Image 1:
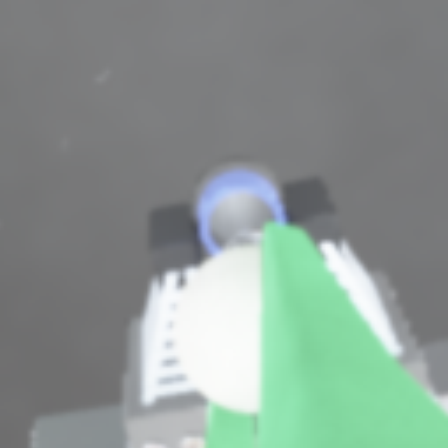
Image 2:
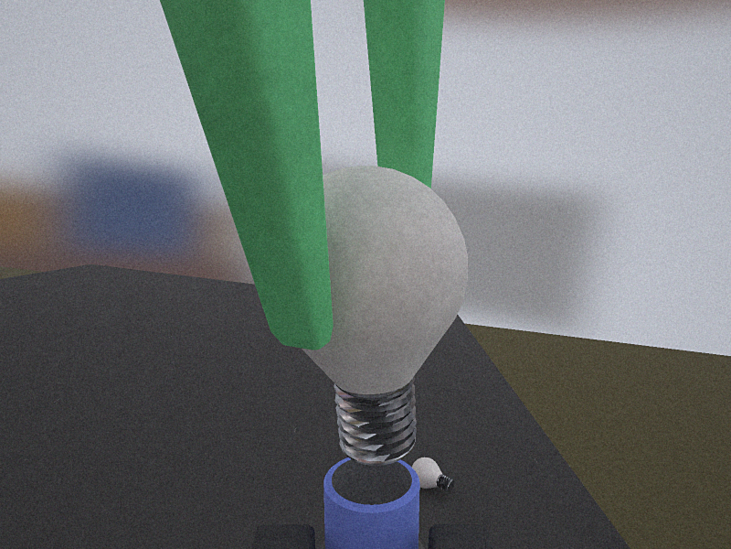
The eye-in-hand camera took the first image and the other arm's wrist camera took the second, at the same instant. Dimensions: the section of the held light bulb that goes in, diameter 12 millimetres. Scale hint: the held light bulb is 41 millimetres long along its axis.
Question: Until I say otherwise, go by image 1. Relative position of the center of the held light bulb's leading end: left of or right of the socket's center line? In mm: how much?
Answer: 1.8 mm right

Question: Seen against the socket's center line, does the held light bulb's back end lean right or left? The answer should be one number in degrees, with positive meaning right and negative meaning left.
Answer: -2.1

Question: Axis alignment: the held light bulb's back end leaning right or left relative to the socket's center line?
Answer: left

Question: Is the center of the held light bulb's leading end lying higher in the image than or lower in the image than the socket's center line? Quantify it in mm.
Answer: 3.9 mm lower

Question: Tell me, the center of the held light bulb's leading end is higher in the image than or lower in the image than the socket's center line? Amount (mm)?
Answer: 3.9 mm lower

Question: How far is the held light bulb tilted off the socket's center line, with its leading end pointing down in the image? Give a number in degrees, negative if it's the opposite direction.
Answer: -8.4

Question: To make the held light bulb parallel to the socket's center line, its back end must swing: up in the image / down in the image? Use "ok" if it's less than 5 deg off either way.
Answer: up
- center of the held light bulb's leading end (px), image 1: [254, 258]
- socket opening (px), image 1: [242, 225]
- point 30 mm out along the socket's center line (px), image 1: [251, 270]
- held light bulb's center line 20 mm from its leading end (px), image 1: [257, 307]
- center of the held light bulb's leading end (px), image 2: [378, 441]
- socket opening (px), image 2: [371, 478]
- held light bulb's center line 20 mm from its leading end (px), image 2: [369, 320]
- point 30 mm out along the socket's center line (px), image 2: [371, 301]
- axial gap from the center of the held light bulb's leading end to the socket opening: 9.1 mm
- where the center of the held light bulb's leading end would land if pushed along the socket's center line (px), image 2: [378, 494]
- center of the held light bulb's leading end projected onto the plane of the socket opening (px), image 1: [251, 245]

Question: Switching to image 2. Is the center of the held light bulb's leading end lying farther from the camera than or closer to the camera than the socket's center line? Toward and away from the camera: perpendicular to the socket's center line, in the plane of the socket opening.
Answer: closer

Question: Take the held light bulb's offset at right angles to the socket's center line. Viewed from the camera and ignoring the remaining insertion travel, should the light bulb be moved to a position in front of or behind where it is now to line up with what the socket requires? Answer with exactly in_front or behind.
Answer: behind
